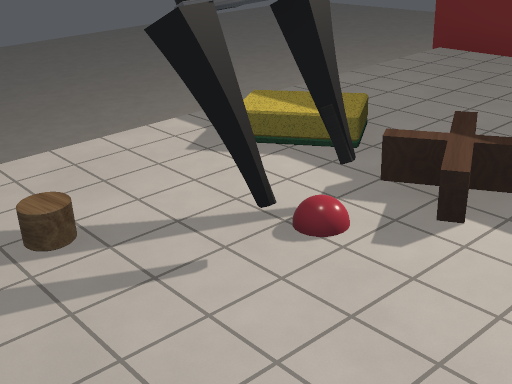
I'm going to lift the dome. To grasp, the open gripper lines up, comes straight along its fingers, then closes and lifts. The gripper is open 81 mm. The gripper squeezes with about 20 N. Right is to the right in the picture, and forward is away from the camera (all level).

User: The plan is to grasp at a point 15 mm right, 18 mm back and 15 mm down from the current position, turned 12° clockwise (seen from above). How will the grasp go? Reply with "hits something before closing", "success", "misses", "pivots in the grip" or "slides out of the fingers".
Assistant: slides out of the fingers
